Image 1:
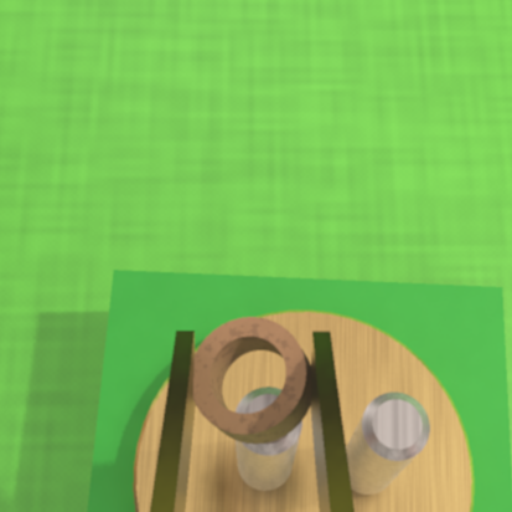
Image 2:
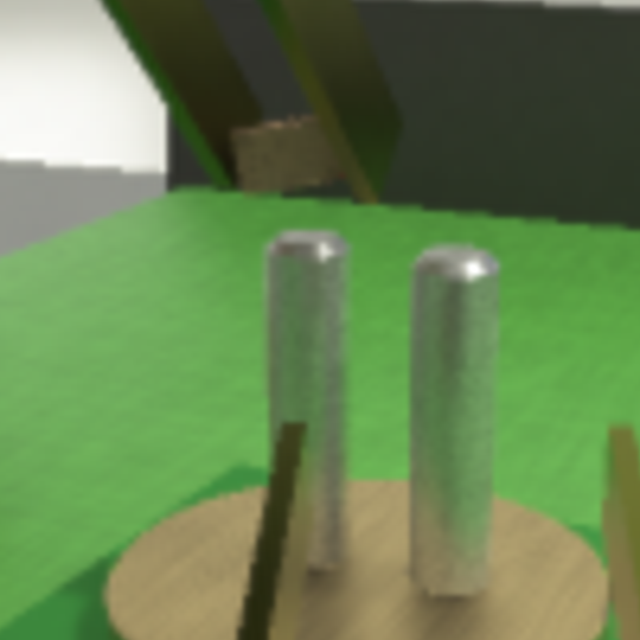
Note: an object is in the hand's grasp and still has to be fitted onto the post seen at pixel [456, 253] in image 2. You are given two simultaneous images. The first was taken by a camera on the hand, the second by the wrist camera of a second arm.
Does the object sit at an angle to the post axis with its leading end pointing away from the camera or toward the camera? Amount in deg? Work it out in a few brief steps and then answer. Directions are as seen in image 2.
If it were straight, the object would be seen about 79° from end-on
It's seen about 85° from end-on
Its tail end leans 85 - 79 = 6° away from the camera, so its leading end points toward the camera
So: toward, 6°

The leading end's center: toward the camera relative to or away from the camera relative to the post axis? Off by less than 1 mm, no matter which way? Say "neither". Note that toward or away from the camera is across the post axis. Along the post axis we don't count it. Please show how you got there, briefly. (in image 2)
Image 2: leading end at (308, 180), post at (456, 253)
Image 1: leading end at (258, 386), post at (397, 424)
Let g be the gap along the axis, d the offset away from image 2's camera, and s the offset to the right in image 2
s ≈ -24.4 mm
In image 2 it looks 11.8 mm out along the axis: 0.97 g + 0.24 d + 0.01 s = 11.8
In image 1 it looks -26.2 mm across the axis (right is positive): -0.86 d + 0.51 s = -26.2
Solving: g = 8.5 mm, d = 16.0 mm
So: away

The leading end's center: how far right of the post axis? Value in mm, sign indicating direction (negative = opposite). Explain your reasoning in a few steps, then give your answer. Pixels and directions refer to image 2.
Leading end at (308, 180), post at (456, 253)
Gap along the axis ≈ 8.5 mm
Pushed straight on, it lands at (308, 229)
Its miss has a component of 148.4 px left
Scale that way ≈ 6.07 px/mm
Offset = 148.4 / 6.07 = 24.4 mm
So: -24.4
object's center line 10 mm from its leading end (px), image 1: (247, 374)
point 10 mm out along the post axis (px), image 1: (404, 414)
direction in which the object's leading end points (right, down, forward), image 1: [0.18, 0.39, 0.90]
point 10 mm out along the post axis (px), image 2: (457, 192)
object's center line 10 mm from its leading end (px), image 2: (296, 122)
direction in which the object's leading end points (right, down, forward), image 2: [0.17, 0.97, 0.16]
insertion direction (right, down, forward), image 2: [-0.03, 0.97, 0.24]
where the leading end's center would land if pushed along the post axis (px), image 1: (258, 396)
